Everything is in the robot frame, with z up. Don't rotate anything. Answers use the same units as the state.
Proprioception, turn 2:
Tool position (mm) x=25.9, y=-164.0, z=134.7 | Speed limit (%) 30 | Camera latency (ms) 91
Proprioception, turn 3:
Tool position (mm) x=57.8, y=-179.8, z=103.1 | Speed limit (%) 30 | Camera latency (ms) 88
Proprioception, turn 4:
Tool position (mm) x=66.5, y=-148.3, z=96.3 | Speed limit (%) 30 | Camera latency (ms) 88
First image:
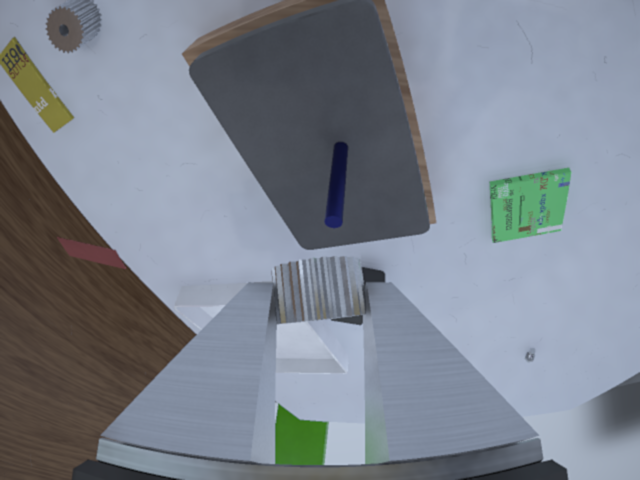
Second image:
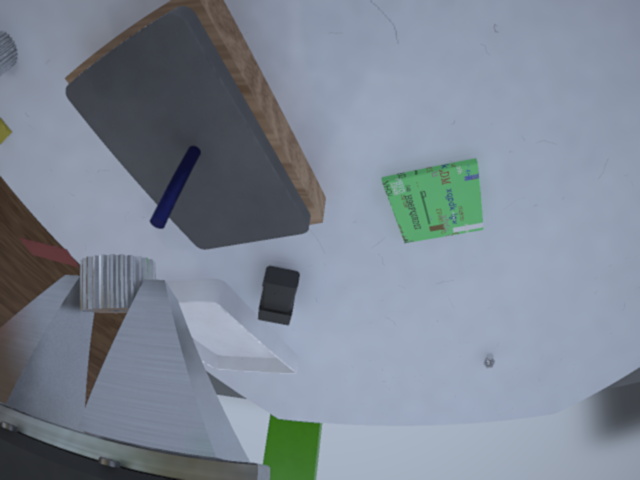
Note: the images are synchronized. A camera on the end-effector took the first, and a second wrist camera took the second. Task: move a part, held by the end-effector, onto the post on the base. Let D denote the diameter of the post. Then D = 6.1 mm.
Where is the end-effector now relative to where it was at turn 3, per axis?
x=8.7, y=31.5, z=-6.8
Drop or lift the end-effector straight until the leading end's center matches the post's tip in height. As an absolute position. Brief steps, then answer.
Now at x=66.5, y=-148.3, z=96.3
Move by x=0.0, y=0.0, z=-21.6
x: 66.5 + 0.0 = 66.5
y: -148.3 + 0.0 = -148.3
z: 96.3 - 21.6 = 74.7
Final answer: x=66.5, y=-148.3, z=74.7
